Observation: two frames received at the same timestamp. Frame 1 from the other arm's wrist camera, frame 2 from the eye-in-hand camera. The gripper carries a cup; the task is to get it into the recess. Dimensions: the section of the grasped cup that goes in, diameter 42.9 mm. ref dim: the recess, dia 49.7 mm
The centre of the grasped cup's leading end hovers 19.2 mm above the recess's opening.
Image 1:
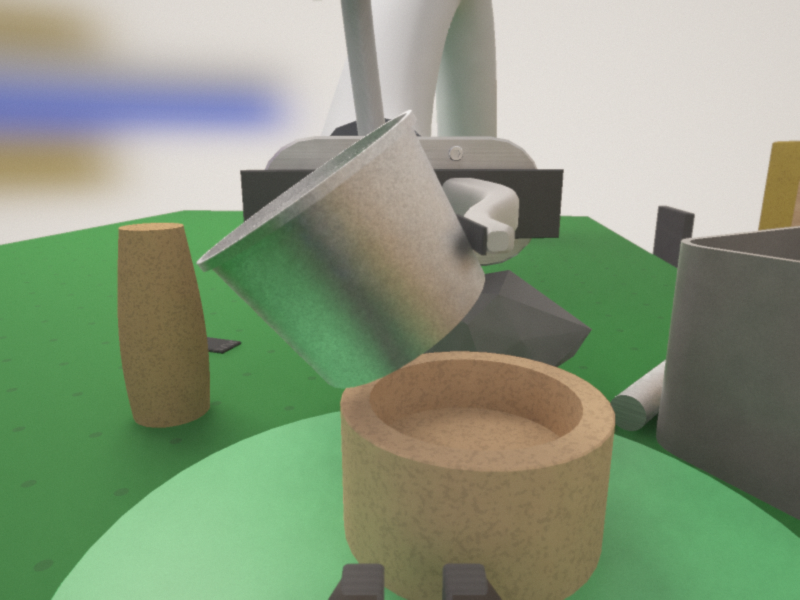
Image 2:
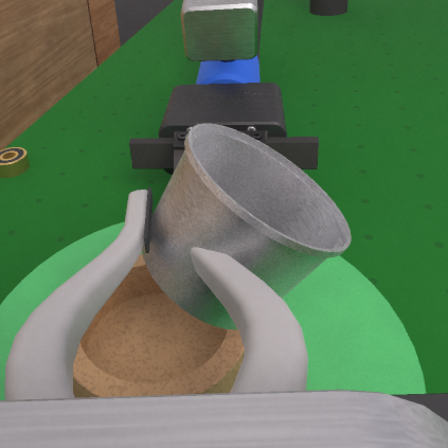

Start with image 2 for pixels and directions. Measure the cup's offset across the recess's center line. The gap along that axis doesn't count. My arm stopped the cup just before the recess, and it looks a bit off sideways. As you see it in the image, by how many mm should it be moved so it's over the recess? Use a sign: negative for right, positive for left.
+17.1 mm

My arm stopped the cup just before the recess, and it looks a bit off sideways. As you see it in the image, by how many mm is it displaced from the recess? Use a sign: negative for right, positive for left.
-17.1 mm

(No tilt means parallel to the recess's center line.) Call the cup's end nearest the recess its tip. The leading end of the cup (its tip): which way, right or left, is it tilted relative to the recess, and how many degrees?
Left, 34°

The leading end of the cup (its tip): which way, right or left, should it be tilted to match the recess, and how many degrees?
Right, 34°

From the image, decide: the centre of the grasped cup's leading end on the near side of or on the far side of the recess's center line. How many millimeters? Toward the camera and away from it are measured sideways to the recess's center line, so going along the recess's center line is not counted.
near side, 1.8 mm

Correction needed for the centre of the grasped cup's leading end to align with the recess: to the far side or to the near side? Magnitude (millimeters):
far side, 1.8 mm
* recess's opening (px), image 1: (473, 396)
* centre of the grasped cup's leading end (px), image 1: (402, 321)
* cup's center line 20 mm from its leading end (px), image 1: (350, 250)
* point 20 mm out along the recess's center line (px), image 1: (476, 316)
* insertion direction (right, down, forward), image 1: [0.00, 0.97, 0.25]
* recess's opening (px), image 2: (153, 315)
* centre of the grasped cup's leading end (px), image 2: (202, 269)
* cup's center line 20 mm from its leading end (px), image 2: (237, 223)
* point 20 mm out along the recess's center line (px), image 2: (146, 269)
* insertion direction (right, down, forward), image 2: [0.09, 0.89, 0.45]
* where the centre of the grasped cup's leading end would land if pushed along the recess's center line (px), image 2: (205, 314)
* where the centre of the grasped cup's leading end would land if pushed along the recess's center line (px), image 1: (401, 399)

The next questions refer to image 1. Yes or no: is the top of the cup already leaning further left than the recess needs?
yes
